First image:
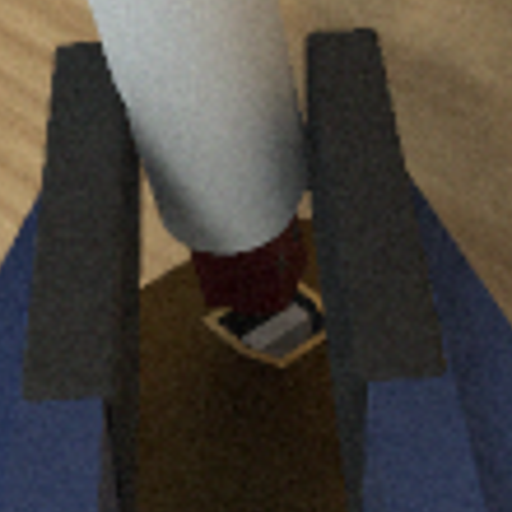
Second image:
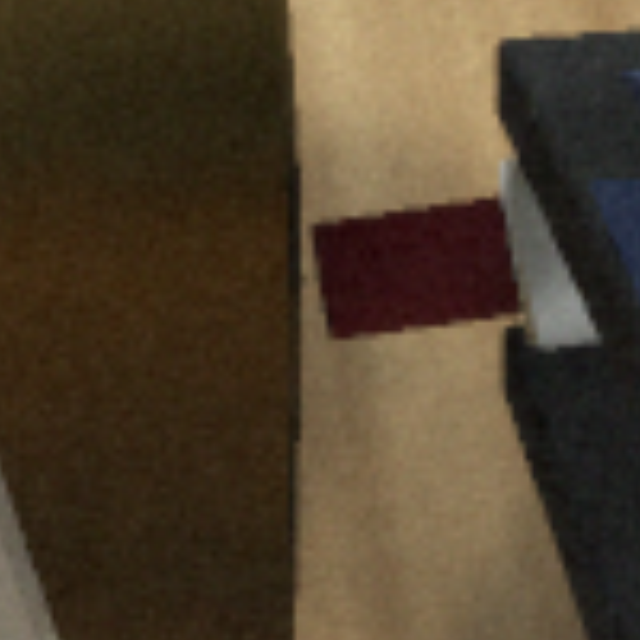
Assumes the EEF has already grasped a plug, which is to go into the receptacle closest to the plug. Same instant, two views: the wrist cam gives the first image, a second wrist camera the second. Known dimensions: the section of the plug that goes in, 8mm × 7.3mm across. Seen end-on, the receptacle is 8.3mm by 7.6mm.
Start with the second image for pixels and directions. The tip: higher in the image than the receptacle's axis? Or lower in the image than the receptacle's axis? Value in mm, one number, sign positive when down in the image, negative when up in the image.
-2

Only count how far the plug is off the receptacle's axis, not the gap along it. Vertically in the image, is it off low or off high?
High

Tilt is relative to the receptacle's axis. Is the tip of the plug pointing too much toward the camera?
No

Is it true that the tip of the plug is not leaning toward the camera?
Yes

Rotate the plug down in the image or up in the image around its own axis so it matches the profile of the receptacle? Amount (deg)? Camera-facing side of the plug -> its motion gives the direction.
up, 26°

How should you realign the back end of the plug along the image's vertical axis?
Tilt it down
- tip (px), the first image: x=260, y=280
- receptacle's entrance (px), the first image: x=276, y=320
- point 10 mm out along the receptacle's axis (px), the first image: x=274, y=239
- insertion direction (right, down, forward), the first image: [0.01, 0.77, 0.64]
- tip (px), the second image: x=325, y=280
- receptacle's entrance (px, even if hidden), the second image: x=267, y=312
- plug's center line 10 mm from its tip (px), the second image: x=481, y=257
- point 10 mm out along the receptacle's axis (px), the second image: x=425, y=302
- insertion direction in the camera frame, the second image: [-1.00, 0.07, 0.03]
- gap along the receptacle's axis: 4 mm
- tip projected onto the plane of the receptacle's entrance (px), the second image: x=265, y=283
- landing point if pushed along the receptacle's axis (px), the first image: x=261, y=310
